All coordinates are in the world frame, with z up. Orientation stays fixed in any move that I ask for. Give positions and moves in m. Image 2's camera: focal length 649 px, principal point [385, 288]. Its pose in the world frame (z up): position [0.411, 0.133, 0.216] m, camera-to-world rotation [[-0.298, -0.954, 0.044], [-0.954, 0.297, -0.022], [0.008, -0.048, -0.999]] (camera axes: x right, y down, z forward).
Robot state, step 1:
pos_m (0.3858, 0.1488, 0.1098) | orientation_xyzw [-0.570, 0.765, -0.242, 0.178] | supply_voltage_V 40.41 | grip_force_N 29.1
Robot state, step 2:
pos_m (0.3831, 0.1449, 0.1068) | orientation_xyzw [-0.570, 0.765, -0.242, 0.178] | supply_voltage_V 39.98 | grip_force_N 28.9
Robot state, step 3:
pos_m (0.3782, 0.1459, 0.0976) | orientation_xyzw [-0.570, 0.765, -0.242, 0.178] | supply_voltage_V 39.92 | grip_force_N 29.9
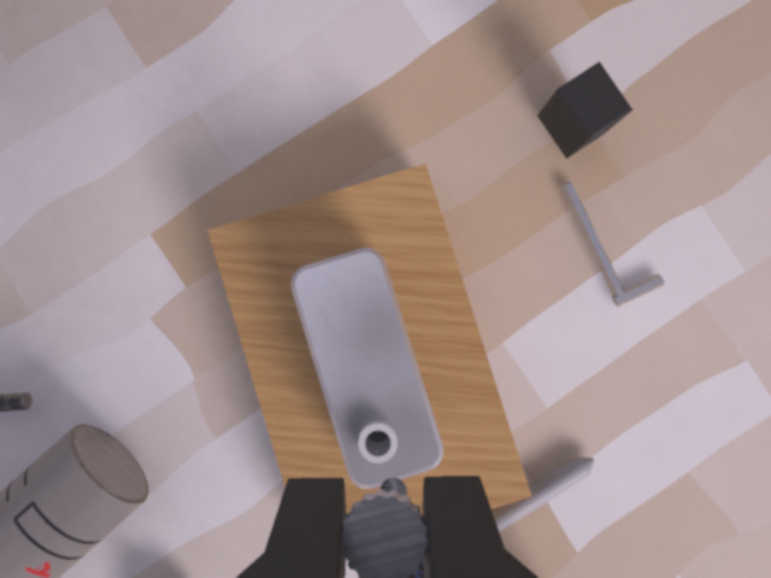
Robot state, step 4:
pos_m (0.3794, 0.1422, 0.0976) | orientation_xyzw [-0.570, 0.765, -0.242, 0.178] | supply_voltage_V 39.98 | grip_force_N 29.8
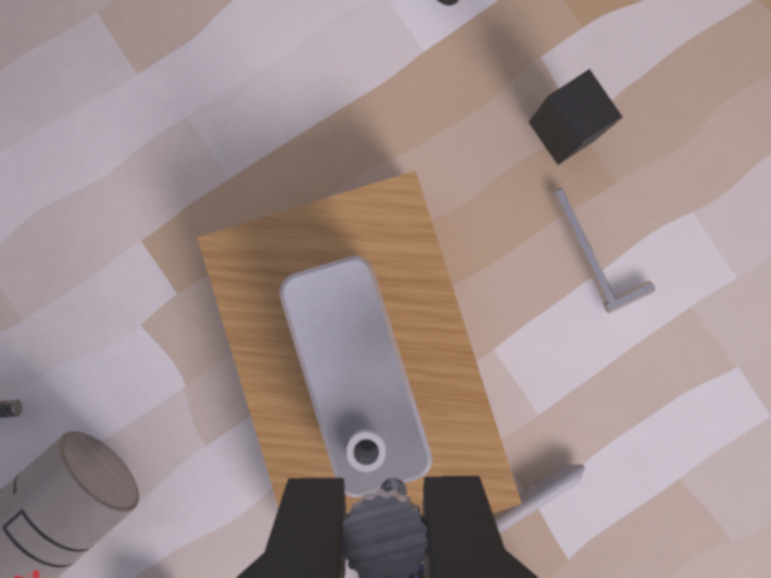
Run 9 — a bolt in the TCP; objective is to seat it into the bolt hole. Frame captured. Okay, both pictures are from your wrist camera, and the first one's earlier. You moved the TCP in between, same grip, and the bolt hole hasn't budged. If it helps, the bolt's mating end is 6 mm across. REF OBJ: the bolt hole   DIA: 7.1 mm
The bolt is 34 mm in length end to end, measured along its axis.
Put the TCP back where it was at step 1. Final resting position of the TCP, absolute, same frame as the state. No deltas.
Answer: (0.3858, 0.1488, 0.1098)

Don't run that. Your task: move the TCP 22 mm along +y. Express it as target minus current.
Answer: (0.0000, 0.0220, 0.0000)
